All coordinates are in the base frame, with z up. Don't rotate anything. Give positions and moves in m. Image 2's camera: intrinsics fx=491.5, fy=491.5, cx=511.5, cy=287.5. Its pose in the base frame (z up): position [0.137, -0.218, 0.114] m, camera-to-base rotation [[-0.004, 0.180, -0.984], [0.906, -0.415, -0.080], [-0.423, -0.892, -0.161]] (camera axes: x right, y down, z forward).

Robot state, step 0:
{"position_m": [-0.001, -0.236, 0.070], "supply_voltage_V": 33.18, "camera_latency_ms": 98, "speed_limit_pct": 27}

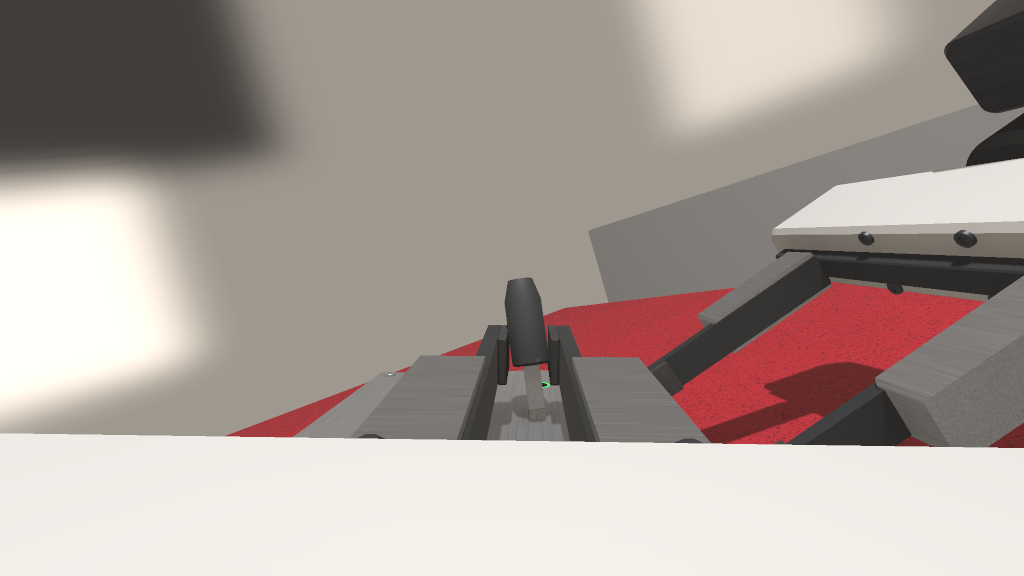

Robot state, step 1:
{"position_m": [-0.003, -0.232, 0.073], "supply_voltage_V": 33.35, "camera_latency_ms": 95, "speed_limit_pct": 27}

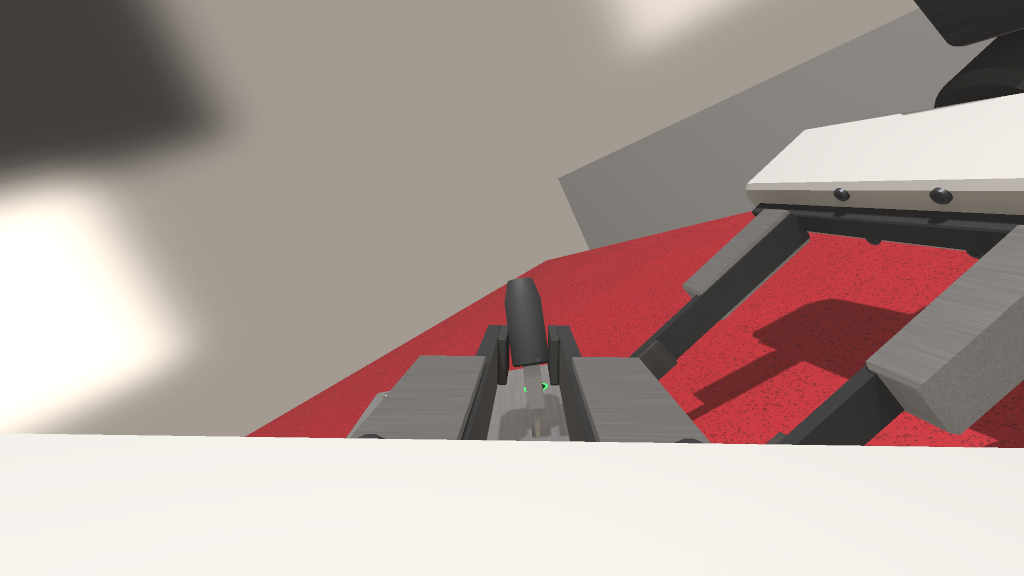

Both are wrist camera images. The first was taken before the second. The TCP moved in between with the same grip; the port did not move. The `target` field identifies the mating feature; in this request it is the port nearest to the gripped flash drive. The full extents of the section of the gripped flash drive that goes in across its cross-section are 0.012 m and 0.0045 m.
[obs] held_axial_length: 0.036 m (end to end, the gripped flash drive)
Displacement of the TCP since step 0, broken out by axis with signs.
[-0.002, 0.004, 0.003]

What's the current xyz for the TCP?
[-0.003, -0.232, 0.073]
